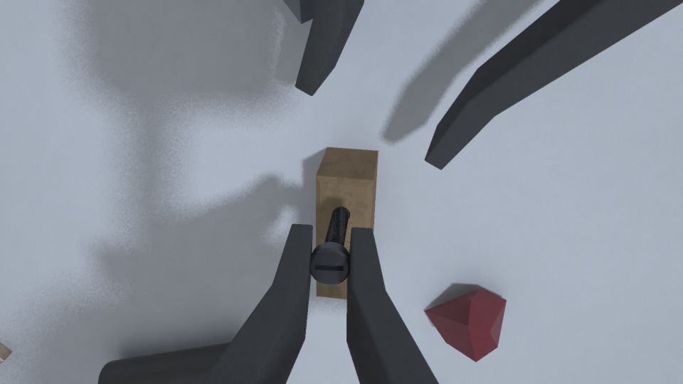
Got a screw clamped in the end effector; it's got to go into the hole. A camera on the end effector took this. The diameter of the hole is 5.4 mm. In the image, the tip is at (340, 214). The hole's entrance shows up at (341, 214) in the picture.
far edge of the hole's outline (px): (339, 221)
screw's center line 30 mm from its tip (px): (330, 262)
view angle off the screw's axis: 22°
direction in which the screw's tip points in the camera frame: [0.08, -0.31, 0.95]
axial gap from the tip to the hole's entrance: 4.6 mm
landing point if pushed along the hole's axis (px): (342, 206)
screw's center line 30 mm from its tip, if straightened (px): (323, 279)

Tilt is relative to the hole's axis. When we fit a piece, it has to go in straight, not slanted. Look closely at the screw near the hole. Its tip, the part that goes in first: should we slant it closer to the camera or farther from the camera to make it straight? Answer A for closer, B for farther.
A

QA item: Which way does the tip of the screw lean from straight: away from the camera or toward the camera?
The tip leans 10° away from the camera.

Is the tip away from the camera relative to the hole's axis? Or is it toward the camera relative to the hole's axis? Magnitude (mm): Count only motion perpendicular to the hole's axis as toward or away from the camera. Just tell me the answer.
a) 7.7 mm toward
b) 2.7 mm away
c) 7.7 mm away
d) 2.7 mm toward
d

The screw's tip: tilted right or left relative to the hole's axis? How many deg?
left, 1°
